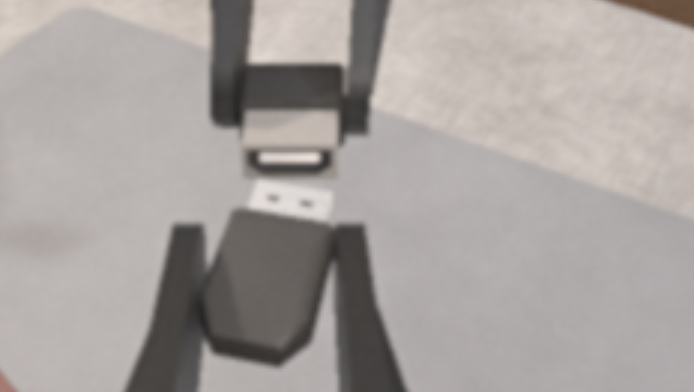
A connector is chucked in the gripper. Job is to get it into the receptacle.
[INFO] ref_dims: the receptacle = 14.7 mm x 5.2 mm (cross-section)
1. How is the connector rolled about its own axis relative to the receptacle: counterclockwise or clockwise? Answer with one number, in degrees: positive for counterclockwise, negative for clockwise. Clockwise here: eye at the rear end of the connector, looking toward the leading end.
-2
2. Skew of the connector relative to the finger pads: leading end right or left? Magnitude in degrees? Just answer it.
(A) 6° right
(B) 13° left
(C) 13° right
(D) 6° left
C
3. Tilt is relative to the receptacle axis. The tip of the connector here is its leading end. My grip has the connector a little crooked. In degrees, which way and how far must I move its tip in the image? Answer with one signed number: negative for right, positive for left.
11°
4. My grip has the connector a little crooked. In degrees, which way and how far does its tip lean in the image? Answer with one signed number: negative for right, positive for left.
-11°
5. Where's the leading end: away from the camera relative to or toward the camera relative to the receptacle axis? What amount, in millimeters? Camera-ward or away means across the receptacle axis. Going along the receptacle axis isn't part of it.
1.4 mm away
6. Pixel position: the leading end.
[295, 193]
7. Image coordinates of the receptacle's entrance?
[289, 162]
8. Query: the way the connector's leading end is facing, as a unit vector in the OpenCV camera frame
[0.23, -0.55, 0.80]
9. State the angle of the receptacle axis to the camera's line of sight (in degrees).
43
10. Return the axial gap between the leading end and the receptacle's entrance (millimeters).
6.8
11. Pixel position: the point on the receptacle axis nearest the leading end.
[287, 187]
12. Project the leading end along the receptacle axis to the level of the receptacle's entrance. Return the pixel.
[296, 168]
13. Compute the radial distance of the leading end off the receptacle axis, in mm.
2.0
